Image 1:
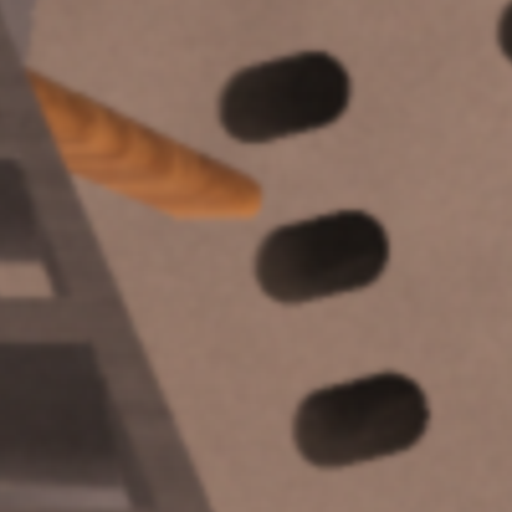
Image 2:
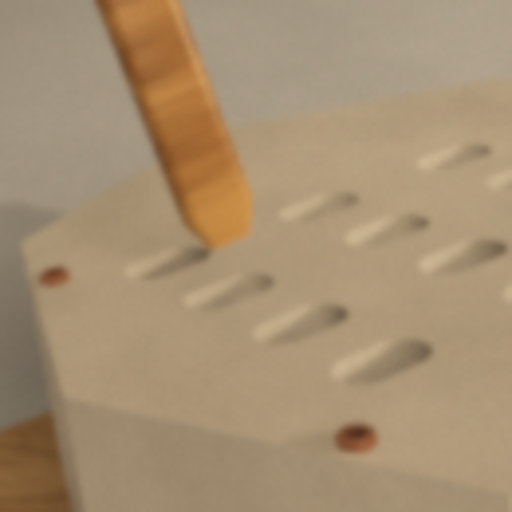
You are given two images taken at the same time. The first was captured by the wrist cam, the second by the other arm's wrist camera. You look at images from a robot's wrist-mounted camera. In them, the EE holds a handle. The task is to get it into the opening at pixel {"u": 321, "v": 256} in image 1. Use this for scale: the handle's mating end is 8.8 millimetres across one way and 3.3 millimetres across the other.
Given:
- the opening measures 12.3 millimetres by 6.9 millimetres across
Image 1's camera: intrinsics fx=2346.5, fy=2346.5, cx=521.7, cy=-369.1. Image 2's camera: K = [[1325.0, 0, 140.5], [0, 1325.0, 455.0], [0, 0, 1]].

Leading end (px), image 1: (232, 205)
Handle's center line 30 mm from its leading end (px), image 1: (72, 132)
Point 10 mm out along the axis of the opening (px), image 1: (298, 271)
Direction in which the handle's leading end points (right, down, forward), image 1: [0.28, 0.39, 0.88]
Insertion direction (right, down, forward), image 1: [0.10, 0.14, 0.98]
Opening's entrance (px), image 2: (300, 323)
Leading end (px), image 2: (229, 241)
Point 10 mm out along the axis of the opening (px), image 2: (294, 243)
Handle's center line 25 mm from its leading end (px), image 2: (148, 31)
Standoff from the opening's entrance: 9.9 mm
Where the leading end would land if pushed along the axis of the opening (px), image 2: (238, 319)
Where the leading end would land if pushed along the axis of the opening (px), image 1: (257, 194)
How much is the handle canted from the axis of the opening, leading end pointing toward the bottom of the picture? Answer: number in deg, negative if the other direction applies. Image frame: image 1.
15
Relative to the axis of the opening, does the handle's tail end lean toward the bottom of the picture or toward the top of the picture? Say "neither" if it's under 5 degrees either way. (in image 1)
Up
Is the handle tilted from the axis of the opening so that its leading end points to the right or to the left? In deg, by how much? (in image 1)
Right, 11 degrees
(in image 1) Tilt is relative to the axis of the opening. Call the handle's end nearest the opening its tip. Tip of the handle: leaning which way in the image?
Right
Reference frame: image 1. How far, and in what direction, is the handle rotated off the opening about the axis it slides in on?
14 degrees clockwise
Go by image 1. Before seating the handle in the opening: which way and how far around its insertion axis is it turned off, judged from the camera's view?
clockwise 14°
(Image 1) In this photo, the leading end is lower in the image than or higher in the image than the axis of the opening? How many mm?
Higher, 5.3 mm
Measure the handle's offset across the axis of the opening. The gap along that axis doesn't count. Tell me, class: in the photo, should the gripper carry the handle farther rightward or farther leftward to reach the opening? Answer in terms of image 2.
It should carry it farther rightward.
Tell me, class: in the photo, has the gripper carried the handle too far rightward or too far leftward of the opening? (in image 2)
It has carried it too far leftward.
